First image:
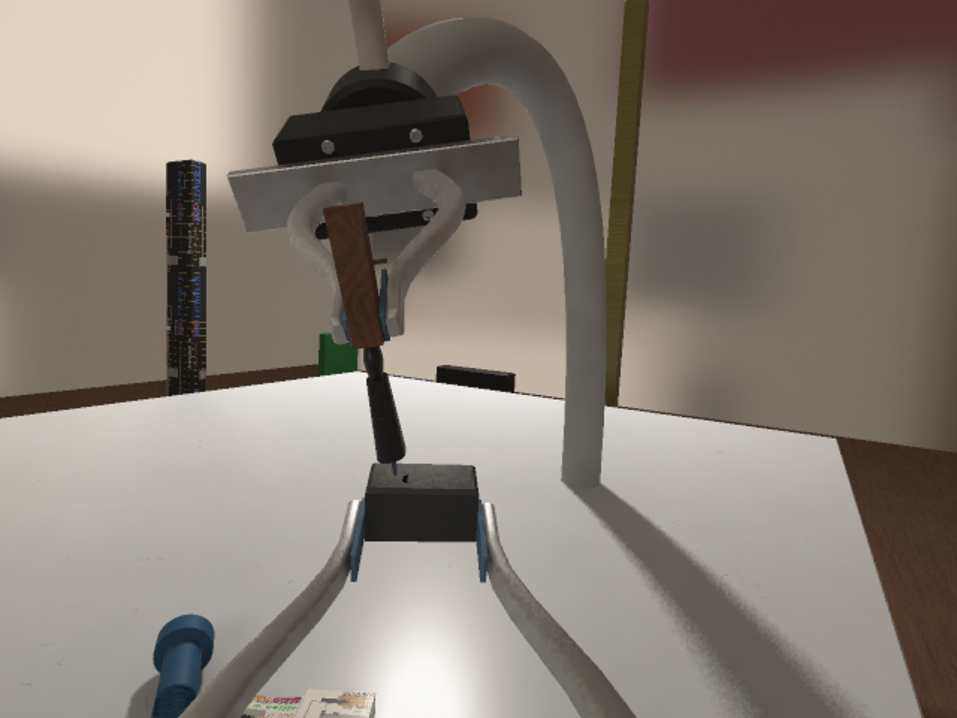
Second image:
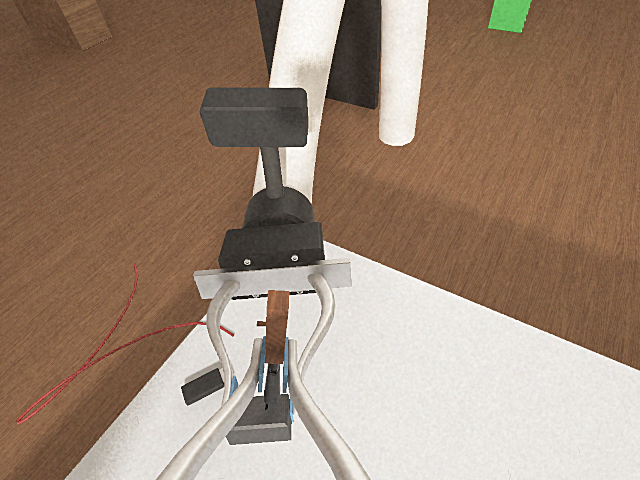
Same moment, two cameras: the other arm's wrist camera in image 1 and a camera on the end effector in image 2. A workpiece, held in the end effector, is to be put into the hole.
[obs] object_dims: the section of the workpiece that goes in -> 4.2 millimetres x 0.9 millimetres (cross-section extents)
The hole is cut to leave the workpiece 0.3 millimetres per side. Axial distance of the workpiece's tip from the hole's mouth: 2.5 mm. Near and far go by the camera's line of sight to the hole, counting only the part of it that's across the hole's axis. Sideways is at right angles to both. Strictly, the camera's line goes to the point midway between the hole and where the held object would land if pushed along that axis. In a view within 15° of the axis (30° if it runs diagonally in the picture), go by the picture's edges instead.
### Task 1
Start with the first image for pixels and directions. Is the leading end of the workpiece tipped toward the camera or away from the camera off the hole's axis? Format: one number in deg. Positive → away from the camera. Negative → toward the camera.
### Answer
0
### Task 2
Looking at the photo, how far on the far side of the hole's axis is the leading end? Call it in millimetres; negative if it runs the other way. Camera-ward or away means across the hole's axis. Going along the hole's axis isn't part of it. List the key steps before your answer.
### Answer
The first image: leading end at (395, 472), hole at (405, 479)
The second image: leading end at (271, 400), hole at (266, 405)
Let g be the gap along the axis, d the offset away from the first image's camera, and s the offset to the right in the first image
s ≈ -2.7 mm
In the first image it looks 1.8 mm out along the axis: 0.87 g + 0.49 d = 1.8
In the second image it looks 1.1 mm out along the axis: 0.5 g - 0.82 d + 0.27 s = 1.1
Solving: g = 2.5 mm, d = -0.7 mm
=> -0.7
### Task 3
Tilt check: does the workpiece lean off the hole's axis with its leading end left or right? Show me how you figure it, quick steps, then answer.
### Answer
Leading end at (395, 472)
50 mm back along its center line: (360, 294)
If it were straight, that would be at (400, 292)
The difference has a component of 39.2 px left
At about 4.08 px/mm, that's 39.2 / 4.08 = 9.6 mm
Its tail end leans asin(9.6 / 50) = 11° that way, so its leading end points right
=> Right
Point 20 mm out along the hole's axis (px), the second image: (259, 383)
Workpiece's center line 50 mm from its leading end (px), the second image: (275, 336)
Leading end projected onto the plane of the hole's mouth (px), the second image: (272, 403)
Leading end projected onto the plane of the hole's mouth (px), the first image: (395, 480)
